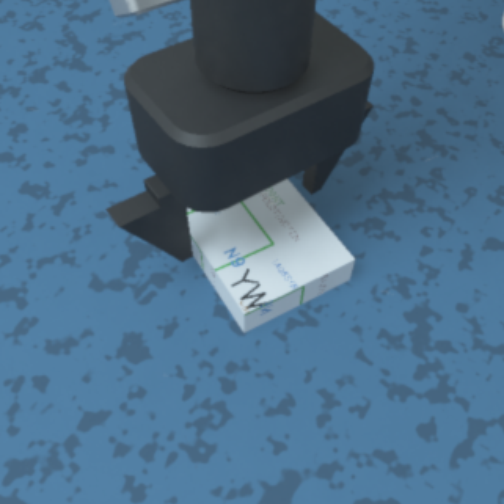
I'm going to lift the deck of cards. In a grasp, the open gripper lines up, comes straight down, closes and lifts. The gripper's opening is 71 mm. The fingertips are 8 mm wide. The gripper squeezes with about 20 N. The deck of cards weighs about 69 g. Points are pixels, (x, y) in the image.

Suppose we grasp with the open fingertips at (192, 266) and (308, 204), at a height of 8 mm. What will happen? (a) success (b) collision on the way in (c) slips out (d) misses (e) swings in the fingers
a
